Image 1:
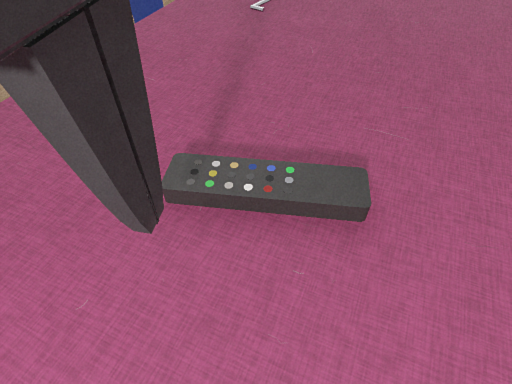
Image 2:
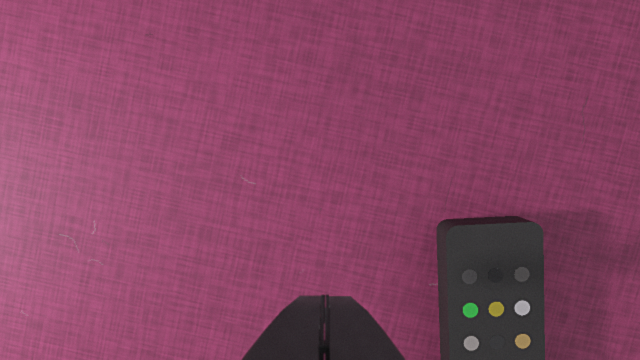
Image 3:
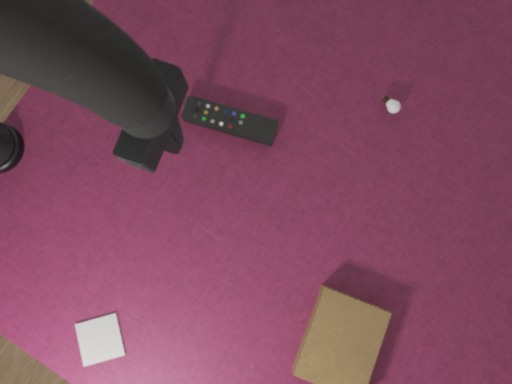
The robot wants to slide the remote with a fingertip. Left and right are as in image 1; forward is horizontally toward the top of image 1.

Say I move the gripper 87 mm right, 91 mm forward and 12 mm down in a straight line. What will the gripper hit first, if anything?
Nothing
